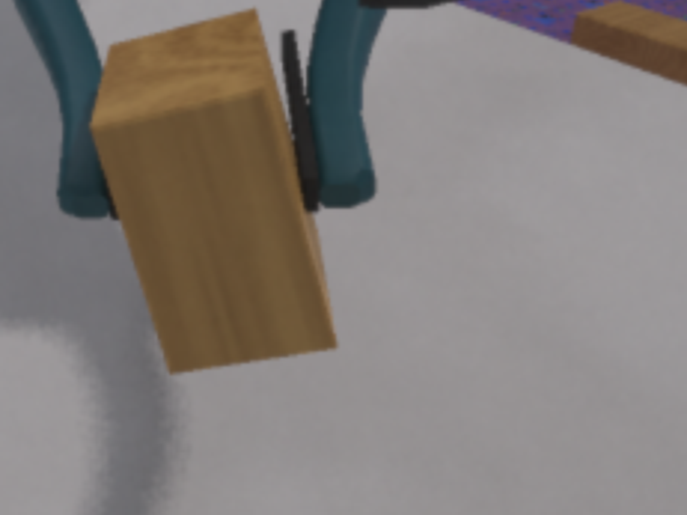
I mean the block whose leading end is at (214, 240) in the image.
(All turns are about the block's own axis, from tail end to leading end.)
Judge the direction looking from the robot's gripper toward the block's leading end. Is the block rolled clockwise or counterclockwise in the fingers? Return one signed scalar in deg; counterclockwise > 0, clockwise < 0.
-10.5
